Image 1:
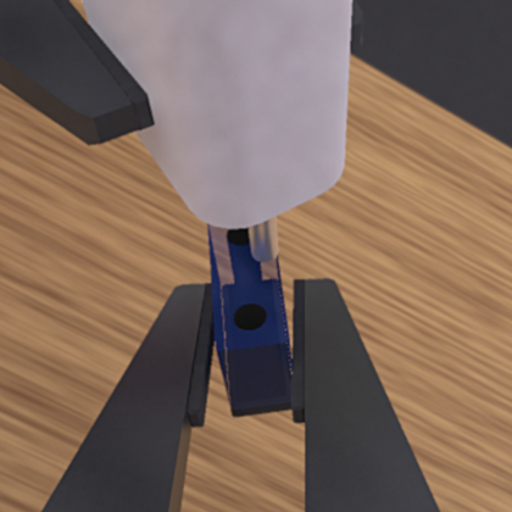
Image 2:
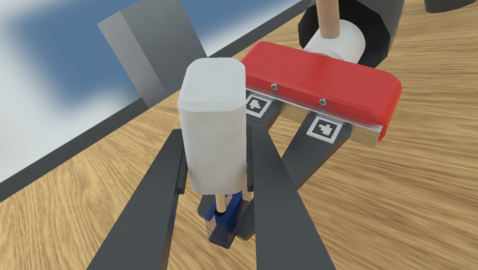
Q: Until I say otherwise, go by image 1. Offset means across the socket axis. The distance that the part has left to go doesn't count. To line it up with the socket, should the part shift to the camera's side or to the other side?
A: the camera's side
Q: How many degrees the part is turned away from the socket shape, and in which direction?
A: 25° counterclockwise
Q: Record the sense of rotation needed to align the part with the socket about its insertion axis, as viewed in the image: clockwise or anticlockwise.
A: clockwise
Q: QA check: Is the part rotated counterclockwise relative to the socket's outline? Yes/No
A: Yes
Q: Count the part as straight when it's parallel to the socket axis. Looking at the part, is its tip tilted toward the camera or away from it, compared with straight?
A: away
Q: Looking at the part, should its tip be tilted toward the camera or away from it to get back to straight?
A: toward
